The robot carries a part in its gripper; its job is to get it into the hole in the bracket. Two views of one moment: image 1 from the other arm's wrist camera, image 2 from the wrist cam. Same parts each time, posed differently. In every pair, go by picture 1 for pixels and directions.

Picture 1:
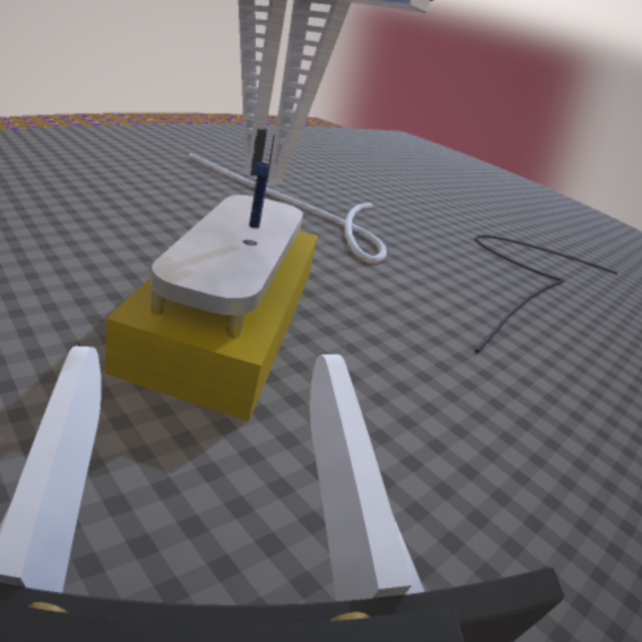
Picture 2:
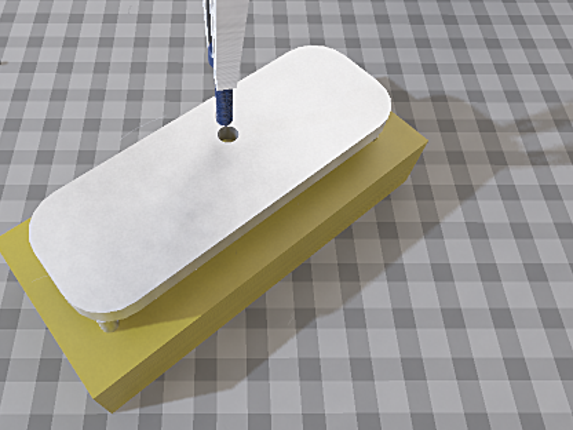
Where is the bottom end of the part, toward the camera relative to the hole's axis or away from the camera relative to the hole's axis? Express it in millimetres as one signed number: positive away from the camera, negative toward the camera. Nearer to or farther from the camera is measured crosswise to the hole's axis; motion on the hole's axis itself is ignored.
+1.0
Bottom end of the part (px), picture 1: (254, 226)
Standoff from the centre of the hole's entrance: 7.0 mm

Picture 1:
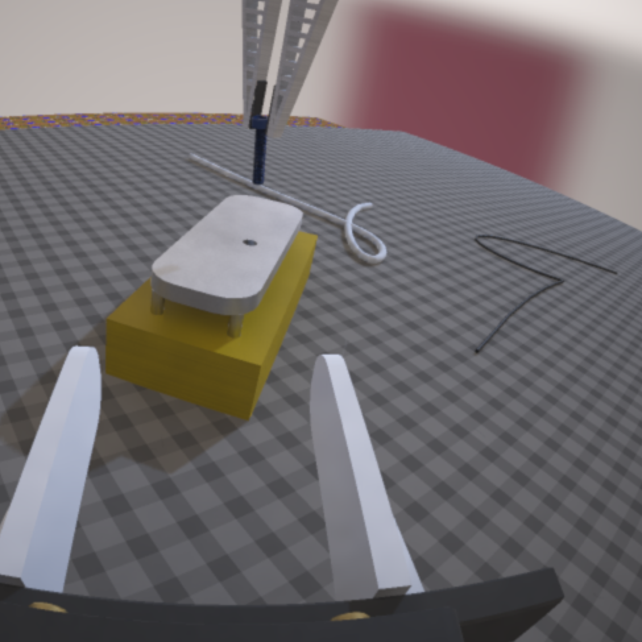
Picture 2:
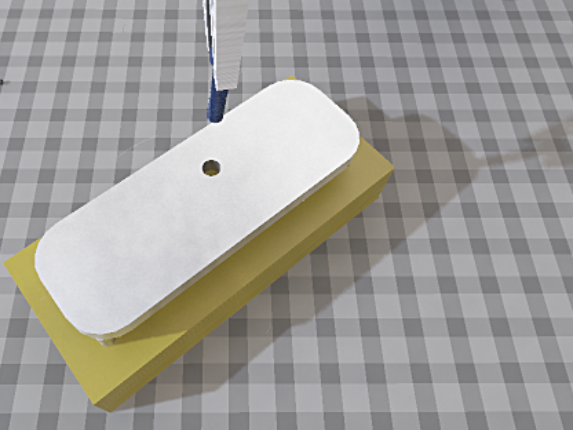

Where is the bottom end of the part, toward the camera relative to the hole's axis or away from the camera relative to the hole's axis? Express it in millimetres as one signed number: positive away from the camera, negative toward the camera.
-1.6
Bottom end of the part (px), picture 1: (258, 183)
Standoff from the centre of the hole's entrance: 27.0 mm

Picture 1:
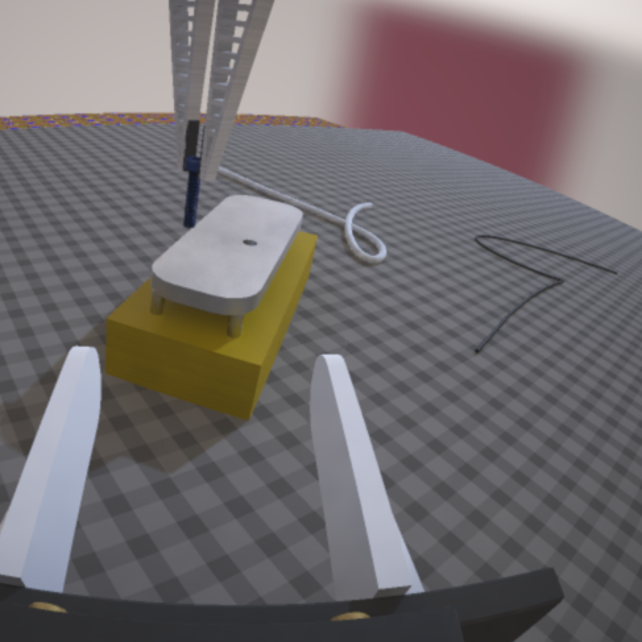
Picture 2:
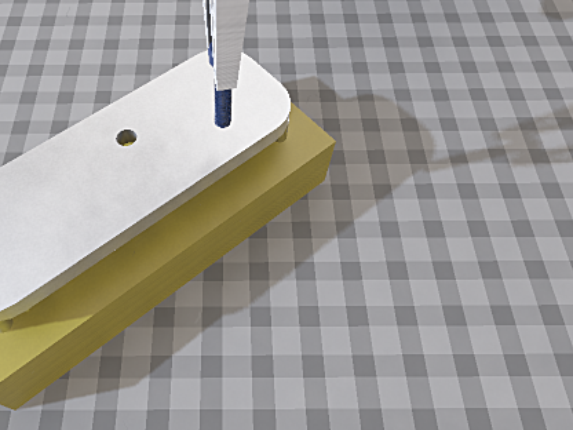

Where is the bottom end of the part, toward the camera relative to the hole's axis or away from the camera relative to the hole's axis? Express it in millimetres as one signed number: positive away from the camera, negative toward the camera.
-15.9
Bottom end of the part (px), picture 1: (189, 225)
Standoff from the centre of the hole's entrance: 10.0 mm

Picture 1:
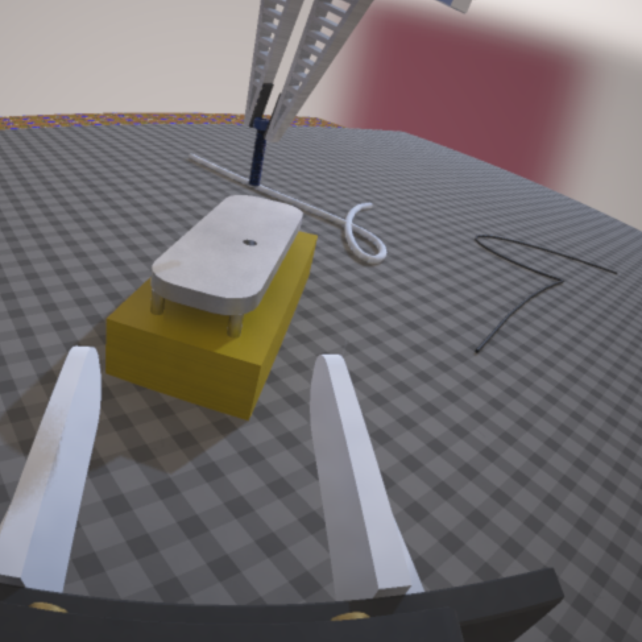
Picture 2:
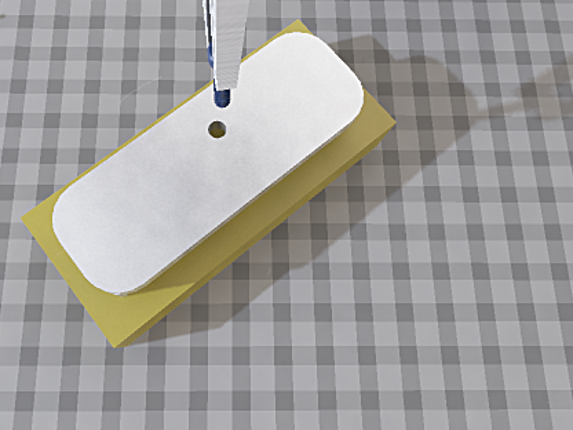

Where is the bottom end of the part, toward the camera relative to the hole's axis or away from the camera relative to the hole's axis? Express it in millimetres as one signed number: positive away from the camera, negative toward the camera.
+0.3
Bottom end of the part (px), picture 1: (253, 184)
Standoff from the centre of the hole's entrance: 25.5 mm

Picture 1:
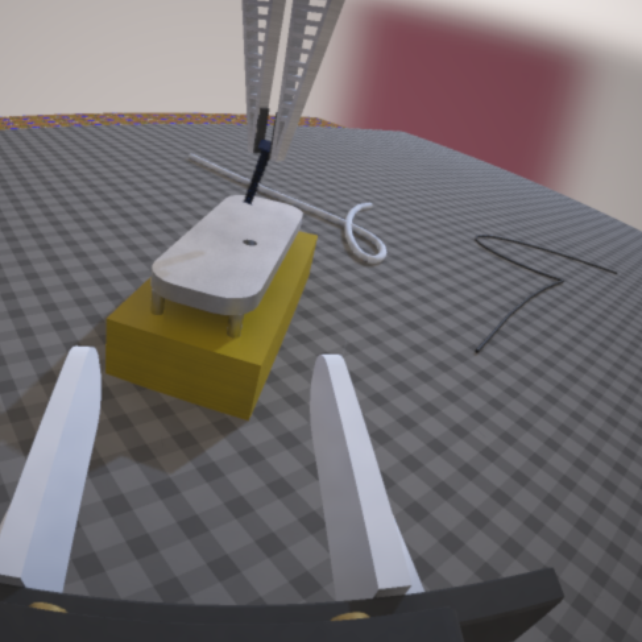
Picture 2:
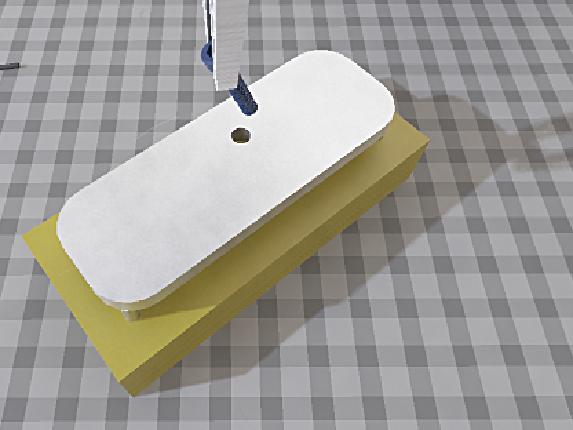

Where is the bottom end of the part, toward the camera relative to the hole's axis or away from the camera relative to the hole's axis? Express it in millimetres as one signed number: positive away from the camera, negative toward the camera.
+1.0
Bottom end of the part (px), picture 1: (247, 203)
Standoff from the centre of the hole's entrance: 16.7 mm
